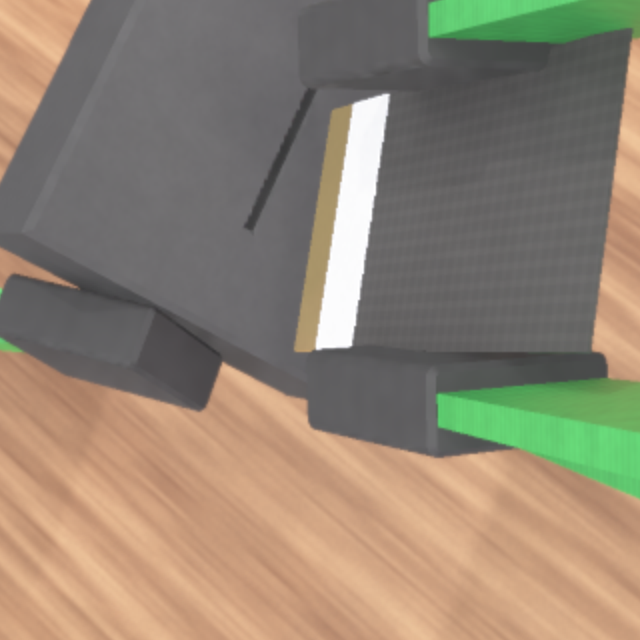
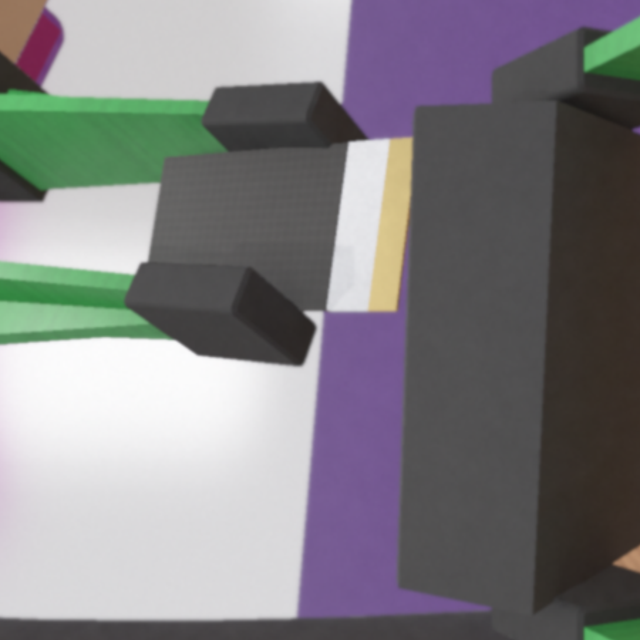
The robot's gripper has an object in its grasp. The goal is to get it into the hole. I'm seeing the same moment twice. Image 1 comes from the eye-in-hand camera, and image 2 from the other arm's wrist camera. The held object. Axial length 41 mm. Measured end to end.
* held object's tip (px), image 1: [315, 229]
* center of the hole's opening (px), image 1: [296, 127]
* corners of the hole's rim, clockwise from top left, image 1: [337, 26], [345, 31], [254, 231], [246, 227]
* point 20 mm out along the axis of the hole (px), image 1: [403, 111]
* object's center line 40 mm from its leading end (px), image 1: [601, 187]
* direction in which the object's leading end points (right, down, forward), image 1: [-0.47, 0.05, 0.88]
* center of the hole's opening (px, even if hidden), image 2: [491, 320]
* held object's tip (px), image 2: [407, 223]
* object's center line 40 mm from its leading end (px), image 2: [158, 232]
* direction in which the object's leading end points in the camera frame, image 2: [0.90, 0.02, -0.43]
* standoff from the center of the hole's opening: 12.4 mm
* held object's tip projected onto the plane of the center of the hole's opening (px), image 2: [497, 225]
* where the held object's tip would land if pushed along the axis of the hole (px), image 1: [254, 231]
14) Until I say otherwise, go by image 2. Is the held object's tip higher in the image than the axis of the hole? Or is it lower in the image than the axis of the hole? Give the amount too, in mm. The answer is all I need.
higher, 11.2 mm
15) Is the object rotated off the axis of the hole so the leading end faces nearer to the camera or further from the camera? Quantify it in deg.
further, 1.7°
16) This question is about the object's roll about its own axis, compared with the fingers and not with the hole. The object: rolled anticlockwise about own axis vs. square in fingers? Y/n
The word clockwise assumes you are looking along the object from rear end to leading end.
no
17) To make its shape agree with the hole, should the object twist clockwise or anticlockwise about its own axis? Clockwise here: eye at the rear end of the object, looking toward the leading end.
clockwise
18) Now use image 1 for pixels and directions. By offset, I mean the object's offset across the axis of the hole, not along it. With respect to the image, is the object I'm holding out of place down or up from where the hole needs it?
down
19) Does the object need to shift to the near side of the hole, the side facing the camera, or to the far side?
far
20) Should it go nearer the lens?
No
